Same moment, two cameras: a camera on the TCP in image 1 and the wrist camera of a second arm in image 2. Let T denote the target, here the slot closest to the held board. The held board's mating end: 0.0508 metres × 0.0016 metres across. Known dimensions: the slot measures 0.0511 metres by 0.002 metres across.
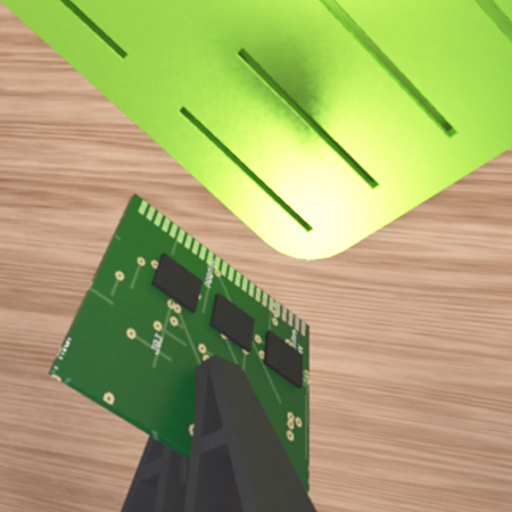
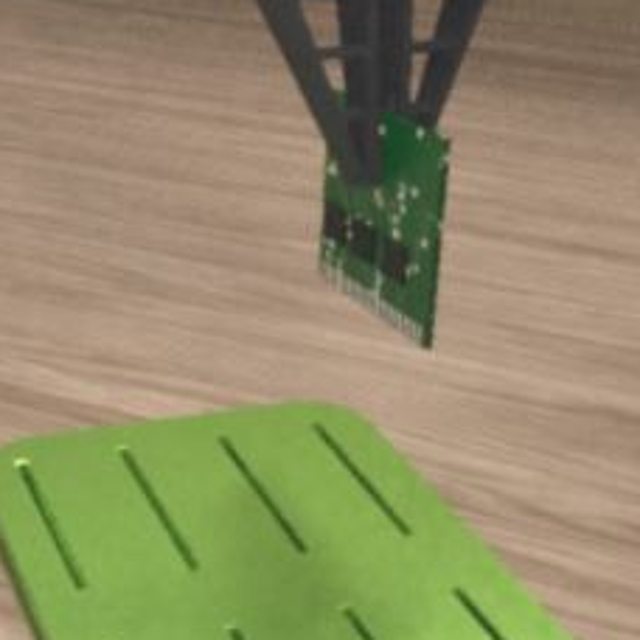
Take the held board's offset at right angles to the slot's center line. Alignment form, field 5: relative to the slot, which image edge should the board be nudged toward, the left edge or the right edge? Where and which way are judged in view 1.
Left edge
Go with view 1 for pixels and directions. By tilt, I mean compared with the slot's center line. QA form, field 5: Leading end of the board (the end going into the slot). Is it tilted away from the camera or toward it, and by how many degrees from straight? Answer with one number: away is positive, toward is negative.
-4.0°
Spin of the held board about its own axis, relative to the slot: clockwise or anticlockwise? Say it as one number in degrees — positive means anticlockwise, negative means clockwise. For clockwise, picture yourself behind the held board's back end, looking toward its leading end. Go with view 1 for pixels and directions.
0.4
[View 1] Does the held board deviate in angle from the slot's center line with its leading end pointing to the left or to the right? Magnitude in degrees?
3.9 degrees left
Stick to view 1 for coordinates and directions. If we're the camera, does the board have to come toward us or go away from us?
toward us
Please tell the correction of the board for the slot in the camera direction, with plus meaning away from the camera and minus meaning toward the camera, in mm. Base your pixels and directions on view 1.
-0.6 mm
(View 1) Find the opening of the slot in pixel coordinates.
(247, 171)
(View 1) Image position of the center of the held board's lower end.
(225, 264)
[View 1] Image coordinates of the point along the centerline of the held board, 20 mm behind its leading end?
(210, 343)
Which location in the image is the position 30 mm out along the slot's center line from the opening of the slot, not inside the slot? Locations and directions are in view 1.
(228, 237)
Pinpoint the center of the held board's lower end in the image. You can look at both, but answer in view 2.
(371, 310)
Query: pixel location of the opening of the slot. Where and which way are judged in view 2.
(358, 474)
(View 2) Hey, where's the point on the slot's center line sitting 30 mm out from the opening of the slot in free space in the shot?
(370, 349)
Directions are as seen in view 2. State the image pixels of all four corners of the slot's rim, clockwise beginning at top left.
(309, 422), (317, 421), (413, 533), (404, 534)
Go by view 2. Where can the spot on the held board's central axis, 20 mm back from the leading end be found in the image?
(378, 214)
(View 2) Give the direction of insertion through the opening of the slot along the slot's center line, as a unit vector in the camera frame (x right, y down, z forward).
[-0.02, 0.85, 0.52]
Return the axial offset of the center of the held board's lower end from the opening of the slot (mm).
38.4
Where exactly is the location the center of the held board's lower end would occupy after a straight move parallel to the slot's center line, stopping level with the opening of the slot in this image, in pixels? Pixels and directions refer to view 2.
(355, 471)
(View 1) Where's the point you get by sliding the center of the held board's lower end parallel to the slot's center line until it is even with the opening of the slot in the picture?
(250, 174)
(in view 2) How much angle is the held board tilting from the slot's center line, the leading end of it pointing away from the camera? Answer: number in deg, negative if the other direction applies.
-5.5
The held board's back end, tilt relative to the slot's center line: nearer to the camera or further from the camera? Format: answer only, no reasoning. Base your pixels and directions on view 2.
further
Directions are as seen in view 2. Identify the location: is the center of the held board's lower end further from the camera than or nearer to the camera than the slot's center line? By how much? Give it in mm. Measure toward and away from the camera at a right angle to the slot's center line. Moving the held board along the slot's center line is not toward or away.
1.1 mm further
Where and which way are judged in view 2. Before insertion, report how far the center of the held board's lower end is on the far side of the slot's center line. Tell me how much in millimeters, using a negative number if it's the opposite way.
1.1
